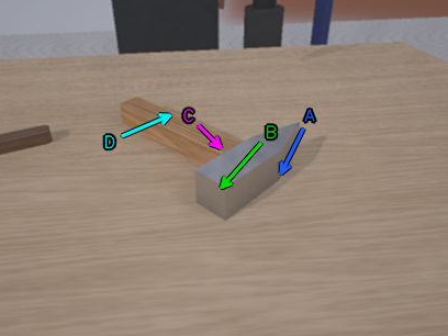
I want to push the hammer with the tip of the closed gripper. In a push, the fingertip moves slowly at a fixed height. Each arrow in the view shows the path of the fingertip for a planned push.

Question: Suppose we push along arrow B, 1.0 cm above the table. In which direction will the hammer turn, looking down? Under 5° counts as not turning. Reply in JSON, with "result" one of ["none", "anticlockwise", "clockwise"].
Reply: {"result": "anticlockwise"}
